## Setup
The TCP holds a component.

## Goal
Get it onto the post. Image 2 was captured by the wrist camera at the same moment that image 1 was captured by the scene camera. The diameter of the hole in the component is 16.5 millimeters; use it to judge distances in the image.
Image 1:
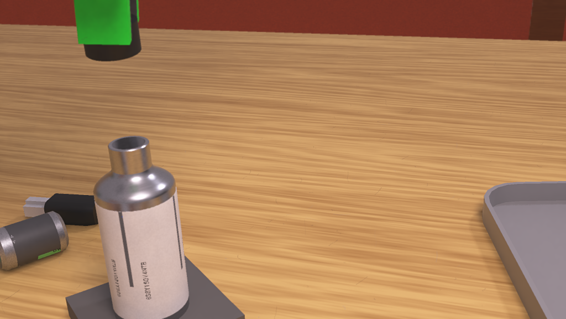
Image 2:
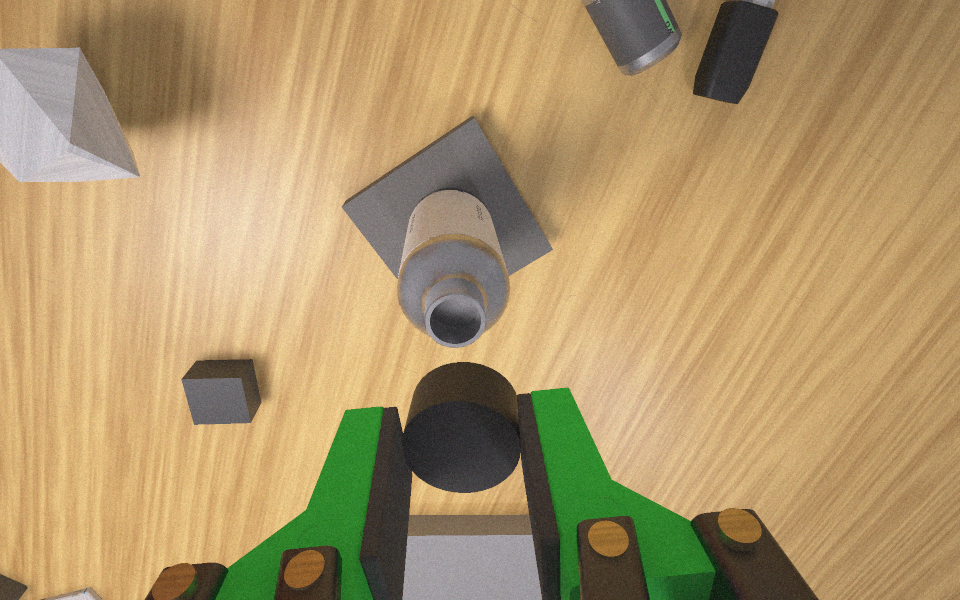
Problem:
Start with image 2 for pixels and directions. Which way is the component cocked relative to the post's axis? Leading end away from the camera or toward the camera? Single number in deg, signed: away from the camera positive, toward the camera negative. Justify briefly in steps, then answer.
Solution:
Leading end at (465, 405)
10 mm back along its center line: (461, 442)
If it were straight, that would be at (467, 441)
The difference has a component of 0.5 px away from the camera
At about 4.54 px/mm, that's 0.5 / 4.54 = 0.1 mm
Its back end leans asin(0.1 / 10) = 1° that way, so its leading end points toward the camera
=> -1
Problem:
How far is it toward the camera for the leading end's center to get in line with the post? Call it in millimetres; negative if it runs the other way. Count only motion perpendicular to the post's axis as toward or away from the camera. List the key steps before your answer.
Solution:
Image 2: leading end at (465, 405), post at (455, 321)
Image 1: leading end at (113, 51), post at (128, 142)
Let g be the gap along the axis, d the offset away from image 2's camera, and s the offset to the right in image 2
s ≈ 1.1 mm
In image 2 it looks 16.1 mm out along the axis: 0.47 g + 0.88 d - 0.01 s = 16.1
In image 1 it looks 33.9 mm out along the axis: 0.93 g - 0.07 d + 0.35 s = 33.9
Solving: g = 36.0 mm, d = -0.9 mm
=> -0.9
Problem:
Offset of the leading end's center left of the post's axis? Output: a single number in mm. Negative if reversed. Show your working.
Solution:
Leading end at (465, 405), post at (455, 321)
Gap along the axis ≈ 35.8 mm
Pushed straight on, it lands at (459, 318)
Its miss has a component of 4.2 px right
Scale that way ≈ 3.96 px/mm
Offset = 4.2 / 3.96 = 1.1 mm
=> -1.1
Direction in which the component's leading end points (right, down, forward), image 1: [0.02, 0.87, 0.50]
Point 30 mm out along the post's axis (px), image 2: (459, 391)
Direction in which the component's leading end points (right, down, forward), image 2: [0.04, -0.44, 0.90]
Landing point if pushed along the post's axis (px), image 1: (127, 142)
